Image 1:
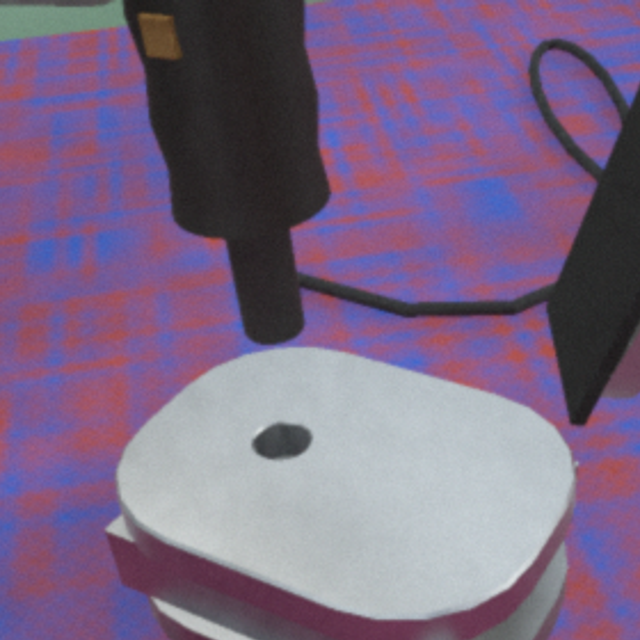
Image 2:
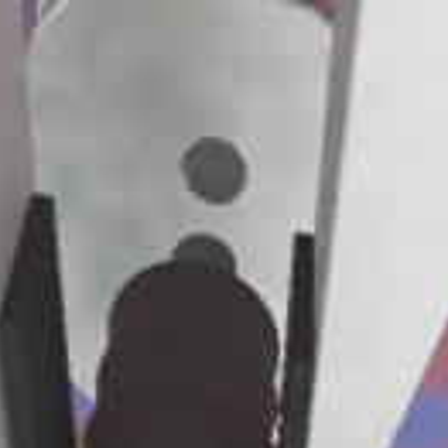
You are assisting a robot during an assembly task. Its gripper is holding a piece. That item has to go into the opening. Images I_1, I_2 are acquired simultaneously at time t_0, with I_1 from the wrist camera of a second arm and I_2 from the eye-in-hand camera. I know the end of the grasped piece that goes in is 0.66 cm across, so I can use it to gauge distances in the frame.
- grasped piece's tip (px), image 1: (274, 328)
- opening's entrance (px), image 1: (282, 440)
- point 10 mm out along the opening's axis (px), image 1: (271, 370)
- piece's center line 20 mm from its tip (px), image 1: (241, 145)
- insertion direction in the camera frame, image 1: [0.06, 0.71, 0.70]
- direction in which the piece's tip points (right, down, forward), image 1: [0.10, 0.72, 0.69]
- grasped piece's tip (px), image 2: (204, 265)
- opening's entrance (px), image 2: (214, 172)
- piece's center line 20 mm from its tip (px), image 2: (191, 377)
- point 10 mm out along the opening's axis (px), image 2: (209, 221)
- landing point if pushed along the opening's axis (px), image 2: (212, 185)
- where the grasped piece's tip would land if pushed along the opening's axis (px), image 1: (291, 444)
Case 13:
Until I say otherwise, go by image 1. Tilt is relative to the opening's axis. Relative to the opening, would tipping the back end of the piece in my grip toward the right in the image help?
Yes
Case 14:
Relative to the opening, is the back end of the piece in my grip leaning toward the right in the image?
No
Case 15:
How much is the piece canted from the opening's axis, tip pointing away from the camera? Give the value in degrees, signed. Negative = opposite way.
-1
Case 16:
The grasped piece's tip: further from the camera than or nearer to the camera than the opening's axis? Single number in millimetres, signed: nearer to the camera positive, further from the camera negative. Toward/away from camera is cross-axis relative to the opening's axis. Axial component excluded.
0.9
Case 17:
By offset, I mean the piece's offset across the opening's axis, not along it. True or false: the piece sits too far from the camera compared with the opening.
False
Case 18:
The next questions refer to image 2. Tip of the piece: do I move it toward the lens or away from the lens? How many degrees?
Toward the lens, 2°
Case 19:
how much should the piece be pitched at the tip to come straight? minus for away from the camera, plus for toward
+2°
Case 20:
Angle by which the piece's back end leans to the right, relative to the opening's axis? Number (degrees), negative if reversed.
0
